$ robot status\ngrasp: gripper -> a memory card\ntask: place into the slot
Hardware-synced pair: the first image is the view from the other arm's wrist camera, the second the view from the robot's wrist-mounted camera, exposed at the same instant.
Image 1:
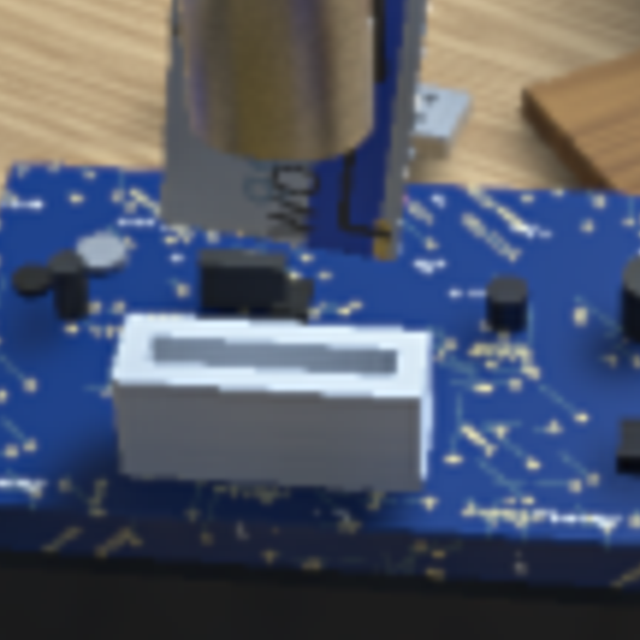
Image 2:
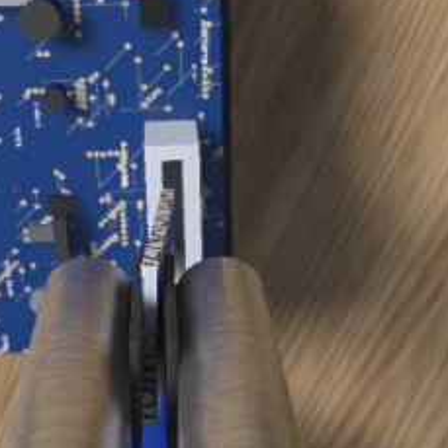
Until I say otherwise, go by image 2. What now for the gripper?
Tilt the memory card's back end 5° to the right and 6° further from the camera, pivoting on its leading end. Twist it 2° anticlockwise, as seen from its back end. Move the memory card 1 mm to the right and 1 mm further from the camera. Then slide it straight in.
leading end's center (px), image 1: (279, 237)
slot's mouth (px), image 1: (271, 355)
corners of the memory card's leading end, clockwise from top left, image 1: (163, 212), (398, 251), (395, 263), (159, 223)
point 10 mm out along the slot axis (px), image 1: (266, 282)
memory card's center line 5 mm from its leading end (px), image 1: (282, 196)
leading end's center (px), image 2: (167, 254)
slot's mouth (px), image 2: (174, 222)
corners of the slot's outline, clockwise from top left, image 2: (160, 160), (183, 159), (187, 281), (165, 281)
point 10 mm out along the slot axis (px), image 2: (175, 247)
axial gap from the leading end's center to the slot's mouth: 15 mm
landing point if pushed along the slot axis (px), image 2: (166, 216)
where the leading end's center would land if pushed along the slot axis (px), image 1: (286, 347)
